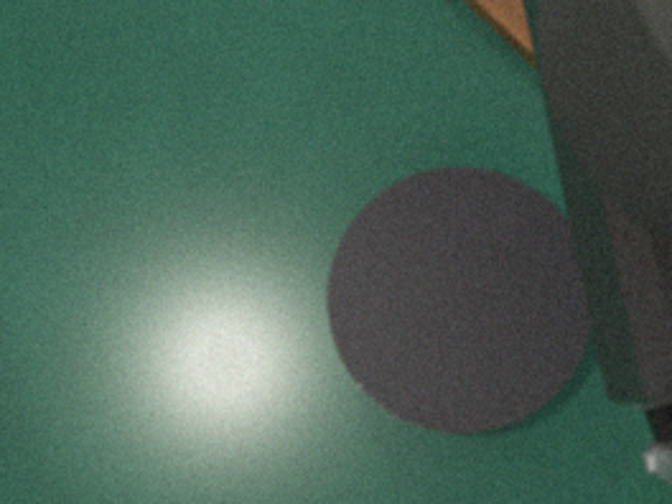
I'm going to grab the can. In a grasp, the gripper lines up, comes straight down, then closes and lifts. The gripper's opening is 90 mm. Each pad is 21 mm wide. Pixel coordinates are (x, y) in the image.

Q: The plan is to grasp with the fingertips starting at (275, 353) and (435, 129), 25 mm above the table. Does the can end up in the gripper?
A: No
